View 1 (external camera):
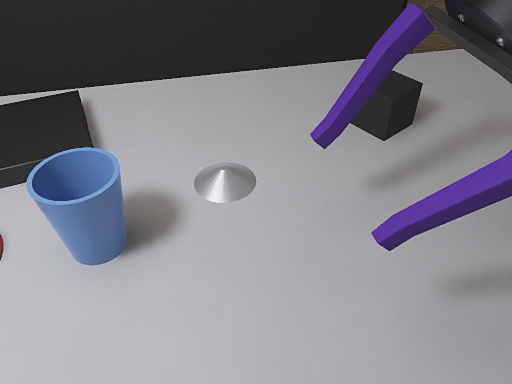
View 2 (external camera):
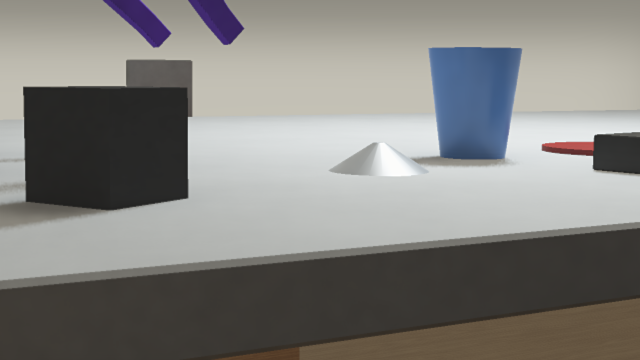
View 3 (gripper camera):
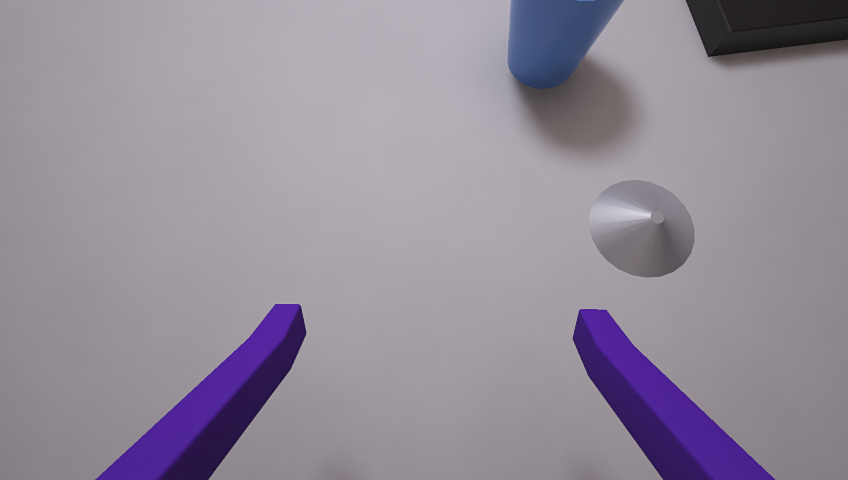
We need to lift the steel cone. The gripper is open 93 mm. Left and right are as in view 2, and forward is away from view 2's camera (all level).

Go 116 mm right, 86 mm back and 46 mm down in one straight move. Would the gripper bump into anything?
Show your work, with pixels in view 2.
Path of the gripper's tip: [195, 38] to [389, 120]
Height above the table: 76 mm to 30 mm
Nothing is in the way.
Answer: No
